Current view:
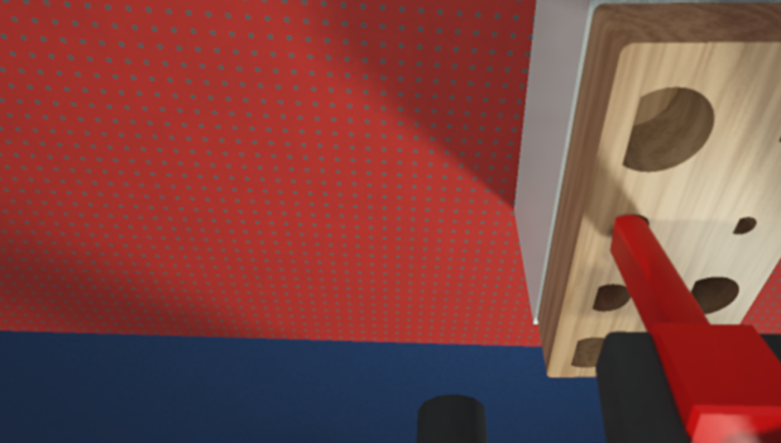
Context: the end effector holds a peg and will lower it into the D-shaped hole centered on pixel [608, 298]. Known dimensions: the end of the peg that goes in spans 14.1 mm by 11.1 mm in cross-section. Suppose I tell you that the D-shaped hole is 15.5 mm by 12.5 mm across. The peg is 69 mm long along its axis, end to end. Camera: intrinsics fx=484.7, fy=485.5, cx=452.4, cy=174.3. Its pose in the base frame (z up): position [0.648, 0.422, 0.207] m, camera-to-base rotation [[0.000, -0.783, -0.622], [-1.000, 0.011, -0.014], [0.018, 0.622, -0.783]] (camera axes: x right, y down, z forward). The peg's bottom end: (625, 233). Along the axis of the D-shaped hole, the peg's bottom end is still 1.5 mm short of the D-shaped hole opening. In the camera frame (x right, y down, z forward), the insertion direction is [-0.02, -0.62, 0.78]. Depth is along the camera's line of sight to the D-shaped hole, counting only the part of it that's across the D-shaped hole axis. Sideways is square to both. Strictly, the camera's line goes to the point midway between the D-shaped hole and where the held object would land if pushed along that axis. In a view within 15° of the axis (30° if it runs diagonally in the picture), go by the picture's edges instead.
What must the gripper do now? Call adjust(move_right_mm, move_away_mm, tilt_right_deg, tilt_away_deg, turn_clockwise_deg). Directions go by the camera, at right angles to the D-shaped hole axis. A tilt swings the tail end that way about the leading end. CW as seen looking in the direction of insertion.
adjust(-11.8, 31.1, -3, 12, 0)

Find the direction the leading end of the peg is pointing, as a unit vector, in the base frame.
[-0.21, -0.04, -0.98]

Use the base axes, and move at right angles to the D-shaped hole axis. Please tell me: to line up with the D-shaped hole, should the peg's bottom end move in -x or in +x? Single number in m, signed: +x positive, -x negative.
-0.0332

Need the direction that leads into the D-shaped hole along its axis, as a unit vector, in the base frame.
[0.00, 0.00, -1.00]

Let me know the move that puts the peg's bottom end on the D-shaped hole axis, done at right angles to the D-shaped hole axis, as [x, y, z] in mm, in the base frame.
[-33.2, -2.0, 0.0]
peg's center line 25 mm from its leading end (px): (653, 287)
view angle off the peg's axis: 37°
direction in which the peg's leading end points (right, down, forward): [0.02, -0.44, 0.90]
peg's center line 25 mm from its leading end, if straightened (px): (653, 302)
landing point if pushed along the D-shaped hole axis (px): (623, 229)
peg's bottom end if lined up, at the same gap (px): (609, 301)
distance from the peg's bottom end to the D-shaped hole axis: 0.0333 m
